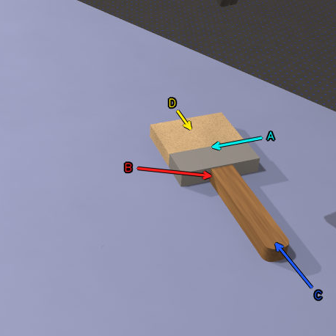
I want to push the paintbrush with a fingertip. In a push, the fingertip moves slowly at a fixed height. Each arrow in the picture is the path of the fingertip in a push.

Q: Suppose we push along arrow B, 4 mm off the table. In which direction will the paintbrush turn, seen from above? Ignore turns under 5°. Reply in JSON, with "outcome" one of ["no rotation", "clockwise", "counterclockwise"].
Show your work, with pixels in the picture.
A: The push goes from (138, 168) to (210, 175).
In the picture, it goes mostly right.
The center of mass is at (215, 165).
The push's line passes below the center of mass.
Pushing right, below the center of mass, turns it counterclockwise.
Answer: {"outcome": "counterclockwise"}
